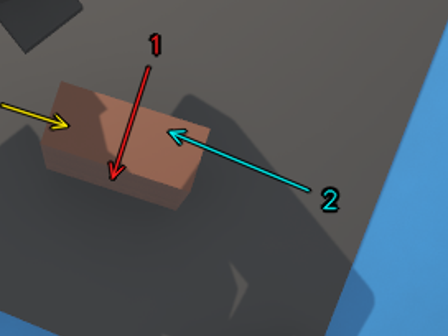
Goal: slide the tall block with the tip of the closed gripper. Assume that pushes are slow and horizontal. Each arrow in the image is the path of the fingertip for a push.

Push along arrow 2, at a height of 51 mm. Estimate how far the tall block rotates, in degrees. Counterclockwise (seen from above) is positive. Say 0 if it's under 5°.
13
